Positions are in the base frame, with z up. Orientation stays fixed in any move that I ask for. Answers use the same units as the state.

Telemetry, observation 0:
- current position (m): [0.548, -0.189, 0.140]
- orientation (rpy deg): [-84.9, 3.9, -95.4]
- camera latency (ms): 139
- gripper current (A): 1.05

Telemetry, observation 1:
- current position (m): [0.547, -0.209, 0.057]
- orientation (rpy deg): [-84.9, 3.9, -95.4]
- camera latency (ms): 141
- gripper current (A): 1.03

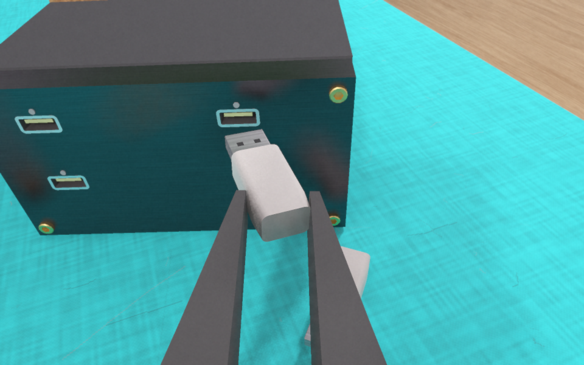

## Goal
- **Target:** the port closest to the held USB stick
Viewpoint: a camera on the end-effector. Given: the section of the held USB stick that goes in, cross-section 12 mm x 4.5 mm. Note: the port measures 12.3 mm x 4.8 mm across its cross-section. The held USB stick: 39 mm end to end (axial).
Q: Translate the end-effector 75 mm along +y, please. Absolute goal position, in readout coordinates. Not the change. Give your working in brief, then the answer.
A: Now at [0.547, -0.209, 0.057]
Move by [0.000, 0.075, 0.000]
x: 0.547 + 0.000 = 0.547
y: -0.209 + 0.075 = -0.134
z: 0.057 + 0.000 = 0.057
=> [0.547, -0.134, 0.057]
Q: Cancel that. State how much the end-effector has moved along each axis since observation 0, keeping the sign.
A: [-0.001, -0.020, -0.083]
